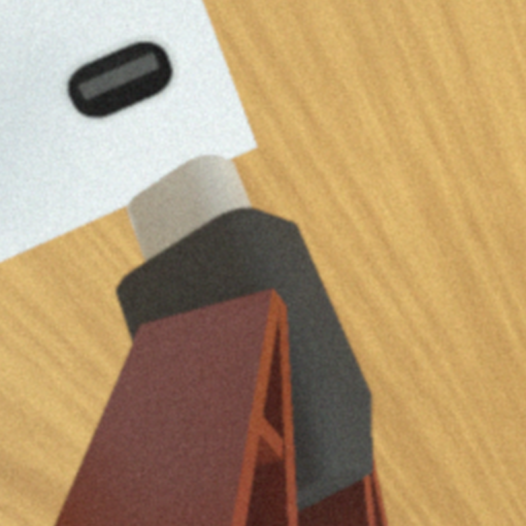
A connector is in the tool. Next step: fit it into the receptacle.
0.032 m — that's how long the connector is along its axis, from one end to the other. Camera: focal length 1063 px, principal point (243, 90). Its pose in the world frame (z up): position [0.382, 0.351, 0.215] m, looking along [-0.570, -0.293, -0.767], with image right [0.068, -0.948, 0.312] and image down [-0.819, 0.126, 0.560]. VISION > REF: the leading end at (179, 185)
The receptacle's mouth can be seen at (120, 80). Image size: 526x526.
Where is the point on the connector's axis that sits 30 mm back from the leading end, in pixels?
(291, 475)

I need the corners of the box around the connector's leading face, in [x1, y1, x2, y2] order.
[125, 153, 233, 215]

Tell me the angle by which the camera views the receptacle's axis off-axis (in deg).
37 deg

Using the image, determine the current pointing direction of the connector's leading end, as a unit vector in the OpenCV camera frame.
[-0.35, -0.80, 0.48]

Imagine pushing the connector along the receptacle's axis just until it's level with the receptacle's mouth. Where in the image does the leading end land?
(134, 77)

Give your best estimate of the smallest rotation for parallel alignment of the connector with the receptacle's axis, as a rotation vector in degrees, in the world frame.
[-6, 21, 0]

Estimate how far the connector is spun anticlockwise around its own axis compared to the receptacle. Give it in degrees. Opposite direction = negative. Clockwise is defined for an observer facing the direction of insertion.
24

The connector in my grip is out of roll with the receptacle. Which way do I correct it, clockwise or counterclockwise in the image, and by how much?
Clockwise, by 24°.

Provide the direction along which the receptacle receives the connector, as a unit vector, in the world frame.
[0.00, 0.00, -1.00]

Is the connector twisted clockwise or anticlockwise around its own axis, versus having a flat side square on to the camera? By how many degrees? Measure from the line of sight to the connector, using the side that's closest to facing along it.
anticlockwise, 27 deg

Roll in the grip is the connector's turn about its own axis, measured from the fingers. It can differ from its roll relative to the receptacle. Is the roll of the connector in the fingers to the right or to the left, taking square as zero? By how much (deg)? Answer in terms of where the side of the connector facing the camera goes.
left, 13 deg

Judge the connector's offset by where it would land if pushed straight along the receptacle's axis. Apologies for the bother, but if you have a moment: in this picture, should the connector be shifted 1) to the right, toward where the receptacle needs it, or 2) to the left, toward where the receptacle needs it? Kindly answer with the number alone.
2

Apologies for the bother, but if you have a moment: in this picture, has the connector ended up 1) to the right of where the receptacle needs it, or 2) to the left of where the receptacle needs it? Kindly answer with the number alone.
1

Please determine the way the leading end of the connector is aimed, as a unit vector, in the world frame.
[0.36, 0.09, -0.93]

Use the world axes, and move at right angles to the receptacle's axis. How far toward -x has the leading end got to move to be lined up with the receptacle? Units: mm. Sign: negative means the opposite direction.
0.2

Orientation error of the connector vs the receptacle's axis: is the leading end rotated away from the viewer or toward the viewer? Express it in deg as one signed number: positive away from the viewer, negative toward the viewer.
-22

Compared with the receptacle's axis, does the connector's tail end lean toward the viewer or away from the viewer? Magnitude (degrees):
away, 22 deg
